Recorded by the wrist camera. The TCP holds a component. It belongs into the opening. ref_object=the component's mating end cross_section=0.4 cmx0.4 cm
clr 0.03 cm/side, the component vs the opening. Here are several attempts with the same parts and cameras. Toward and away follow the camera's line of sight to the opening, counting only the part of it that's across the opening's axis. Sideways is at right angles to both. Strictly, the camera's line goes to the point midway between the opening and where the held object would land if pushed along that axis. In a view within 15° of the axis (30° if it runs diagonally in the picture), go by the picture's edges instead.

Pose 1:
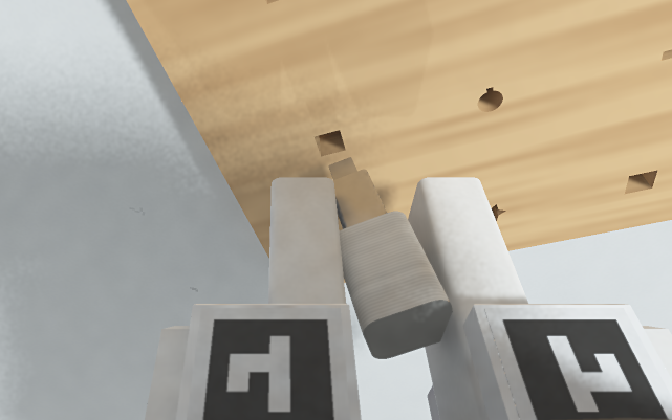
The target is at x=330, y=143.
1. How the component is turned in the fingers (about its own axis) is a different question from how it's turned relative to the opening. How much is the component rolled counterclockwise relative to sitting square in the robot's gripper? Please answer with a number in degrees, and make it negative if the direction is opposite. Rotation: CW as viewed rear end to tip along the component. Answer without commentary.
19
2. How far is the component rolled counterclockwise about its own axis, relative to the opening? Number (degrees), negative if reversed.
1
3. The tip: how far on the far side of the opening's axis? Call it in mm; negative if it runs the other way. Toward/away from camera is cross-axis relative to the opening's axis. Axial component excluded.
0.9
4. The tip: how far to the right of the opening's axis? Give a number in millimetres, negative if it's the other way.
1.6

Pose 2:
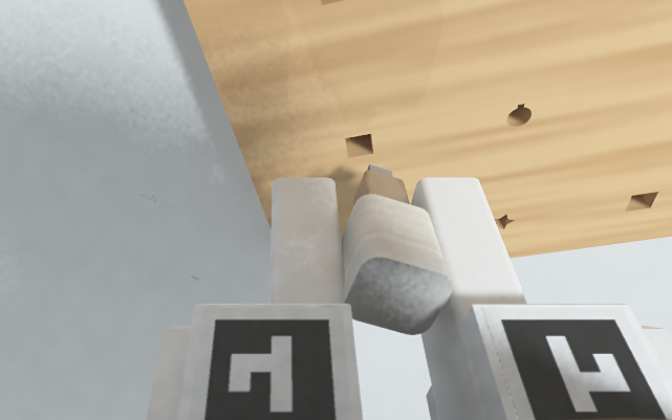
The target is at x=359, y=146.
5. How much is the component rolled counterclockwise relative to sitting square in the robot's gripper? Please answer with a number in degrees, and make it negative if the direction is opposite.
-16
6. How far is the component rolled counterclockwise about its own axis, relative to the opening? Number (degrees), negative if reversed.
-28
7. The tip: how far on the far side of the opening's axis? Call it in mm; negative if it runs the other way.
2.1
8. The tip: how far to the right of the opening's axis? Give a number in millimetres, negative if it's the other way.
1.9

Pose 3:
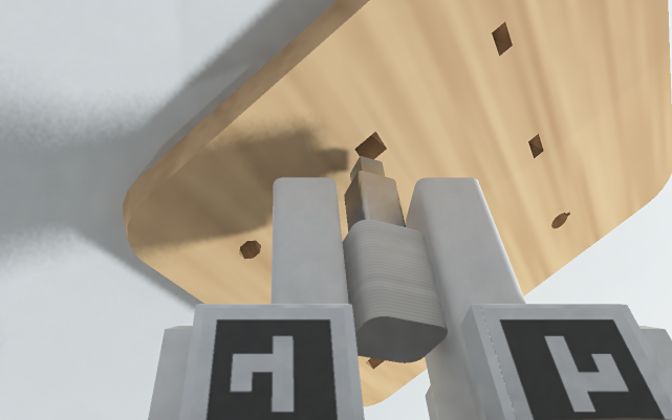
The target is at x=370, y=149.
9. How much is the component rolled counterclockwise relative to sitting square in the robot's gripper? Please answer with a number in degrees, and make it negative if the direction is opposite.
-18
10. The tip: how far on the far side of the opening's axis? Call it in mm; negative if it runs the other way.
-0.4
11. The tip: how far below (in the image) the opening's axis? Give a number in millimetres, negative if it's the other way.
2.8

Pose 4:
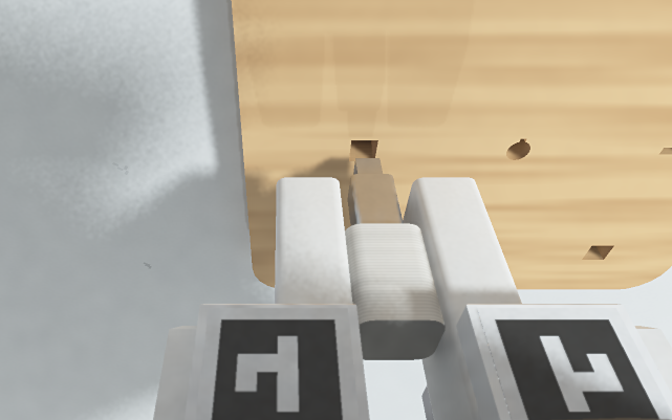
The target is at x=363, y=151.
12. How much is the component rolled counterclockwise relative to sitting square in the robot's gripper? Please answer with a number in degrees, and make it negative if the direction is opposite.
0
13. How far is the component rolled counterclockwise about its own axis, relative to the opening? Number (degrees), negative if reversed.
0
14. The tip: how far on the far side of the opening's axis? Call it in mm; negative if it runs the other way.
0.0
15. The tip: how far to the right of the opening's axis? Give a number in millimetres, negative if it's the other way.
0.0

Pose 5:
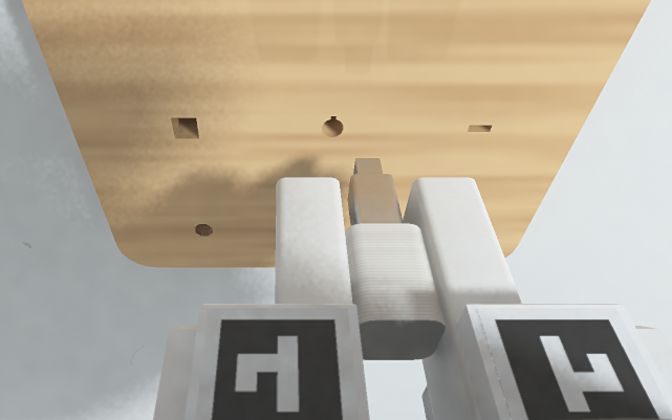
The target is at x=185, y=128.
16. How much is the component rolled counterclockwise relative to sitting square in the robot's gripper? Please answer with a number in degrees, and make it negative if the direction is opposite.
0
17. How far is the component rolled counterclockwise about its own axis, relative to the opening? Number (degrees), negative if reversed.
0
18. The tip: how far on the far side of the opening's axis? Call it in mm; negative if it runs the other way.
-1.4
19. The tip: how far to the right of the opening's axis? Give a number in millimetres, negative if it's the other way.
32.0

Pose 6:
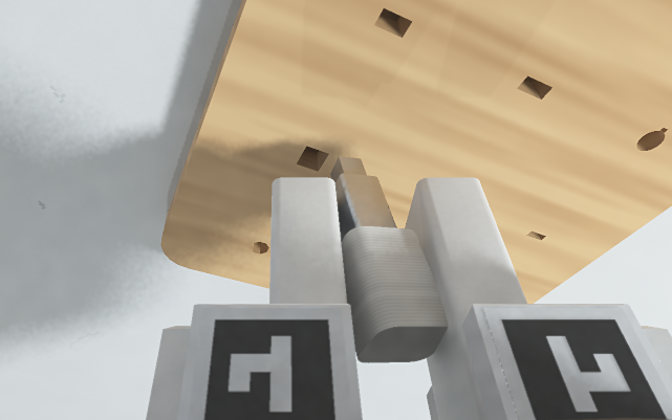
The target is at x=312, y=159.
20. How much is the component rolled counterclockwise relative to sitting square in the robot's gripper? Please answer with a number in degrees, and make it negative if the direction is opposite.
-16
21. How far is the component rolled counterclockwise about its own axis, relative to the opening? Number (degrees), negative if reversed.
8
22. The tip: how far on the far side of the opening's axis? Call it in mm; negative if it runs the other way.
-4.2
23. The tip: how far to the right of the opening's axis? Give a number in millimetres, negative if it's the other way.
5.6

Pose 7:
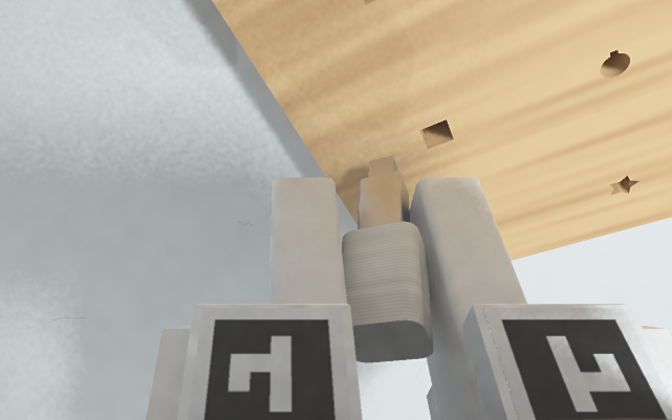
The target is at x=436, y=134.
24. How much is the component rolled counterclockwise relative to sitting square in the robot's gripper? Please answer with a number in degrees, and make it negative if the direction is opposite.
24
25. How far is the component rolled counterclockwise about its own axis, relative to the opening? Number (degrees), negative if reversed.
-5
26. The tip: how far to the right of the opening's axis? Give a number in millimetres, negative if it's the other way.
-9.5

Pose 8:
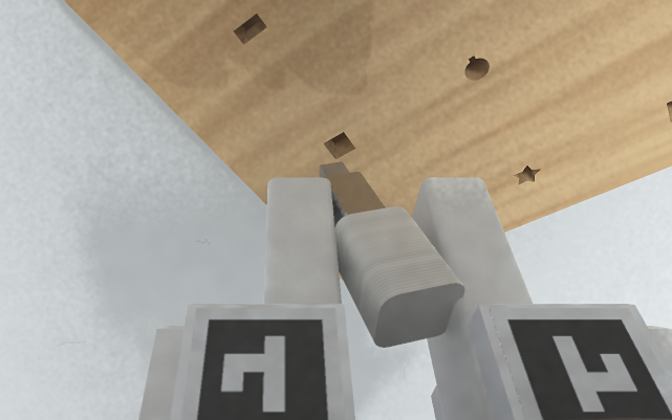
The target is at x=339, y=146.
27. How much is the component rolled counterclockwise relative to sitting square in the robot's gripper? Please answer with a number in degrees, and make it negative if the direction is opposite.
1
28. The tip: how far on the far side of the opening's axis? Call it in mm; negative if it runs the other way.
-3.7
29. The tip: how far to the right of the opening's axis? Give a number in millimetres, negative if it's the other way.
-2.1
